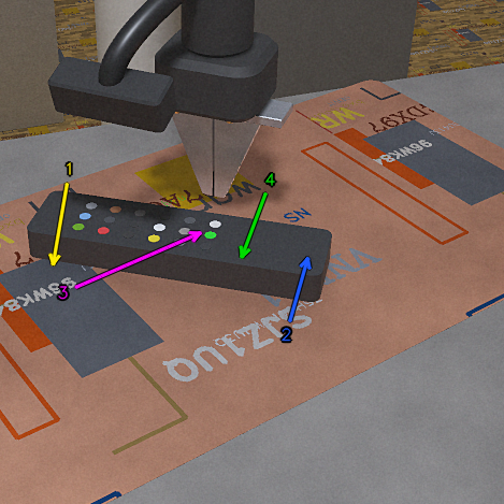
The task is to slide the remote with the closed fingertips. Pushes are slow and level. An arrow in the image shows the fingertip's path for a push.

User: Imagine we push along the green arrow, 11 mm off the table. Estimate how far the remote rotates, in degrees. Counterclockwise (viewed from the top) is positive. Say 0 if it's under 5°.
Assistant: -18
